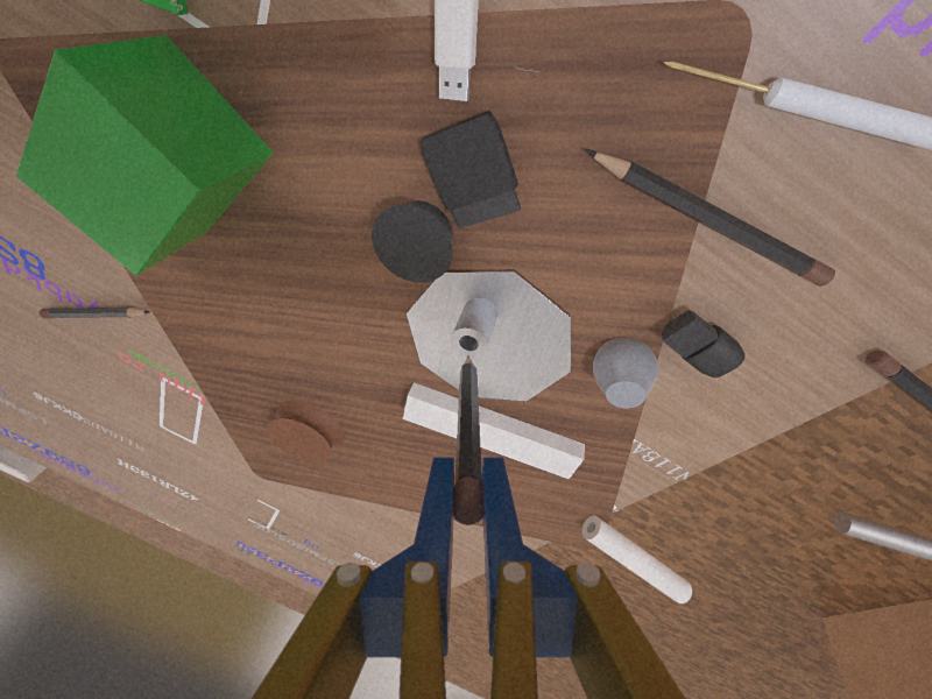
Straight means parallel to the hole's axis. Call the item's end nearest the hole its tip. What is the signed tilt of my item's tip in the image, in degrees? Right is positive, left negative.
-7°
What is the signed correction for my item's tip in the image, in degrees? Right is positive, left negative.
7°
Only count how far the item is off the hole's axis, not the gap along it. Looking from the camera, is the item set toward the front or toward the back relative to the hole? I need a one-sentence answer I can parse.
It is set toward the back.
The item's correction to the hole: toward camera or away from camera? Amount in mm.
Toward camera, 8.5 mm.
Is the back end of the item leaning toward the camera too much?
Yes
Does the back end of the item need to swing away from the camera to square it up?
Yes
